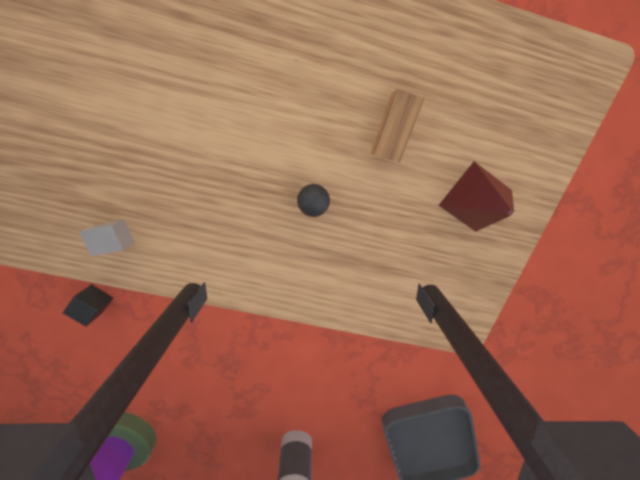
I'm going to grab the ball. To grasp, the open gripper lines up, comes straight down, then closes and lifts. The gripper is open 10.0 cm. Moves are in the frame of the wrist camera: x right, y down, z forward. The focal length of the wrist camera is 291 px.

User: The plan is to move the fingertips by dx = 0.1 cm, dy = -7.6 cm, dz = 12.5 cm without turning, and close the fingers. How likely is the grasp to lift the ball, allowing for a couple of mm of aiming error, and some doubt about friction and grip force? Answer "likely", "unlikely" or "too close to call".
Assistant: unlikely

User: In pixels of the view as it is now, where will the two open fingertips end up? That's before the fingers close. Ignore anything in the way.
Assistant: (261, 182) and (371, 184)

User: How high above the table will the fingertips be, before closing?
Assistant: 2.4 cm
